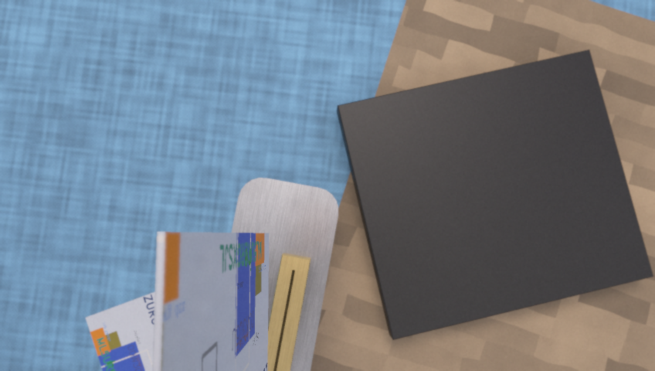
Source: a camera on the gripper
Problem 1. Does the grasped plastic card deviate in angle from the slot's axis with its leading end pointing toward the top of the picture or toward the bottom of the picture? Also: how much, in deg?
down, 1°
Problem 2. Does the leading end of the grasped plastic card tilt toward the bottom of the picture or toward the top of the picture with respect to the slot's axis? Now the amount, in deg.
down, 1°
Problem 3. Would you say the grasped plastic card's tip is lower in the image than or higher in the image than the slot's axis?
higher
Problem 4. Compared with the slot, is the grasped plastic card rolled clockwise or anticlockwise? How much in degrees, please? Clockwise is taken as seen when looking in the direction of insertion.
anticlockwise, 10°
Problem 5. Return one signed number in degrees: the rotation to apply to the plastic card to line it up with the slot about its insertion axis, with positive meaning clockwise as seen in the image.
10
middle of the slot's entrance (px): (282, 330)
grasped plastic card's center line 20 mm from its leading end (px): (254, 346)
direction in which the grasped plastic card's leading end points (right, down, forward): [0.01, 0.10, 1.00]
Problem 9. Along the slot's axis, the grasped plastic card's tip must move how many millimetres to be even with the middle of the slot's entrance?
Unclear from nearly end-on: about 66 to 89 mm. A look from the side would help.
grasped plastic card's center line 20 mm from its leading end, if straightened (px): (257, 347)
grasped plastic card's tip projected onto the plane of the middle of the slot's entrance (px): (285, 291)
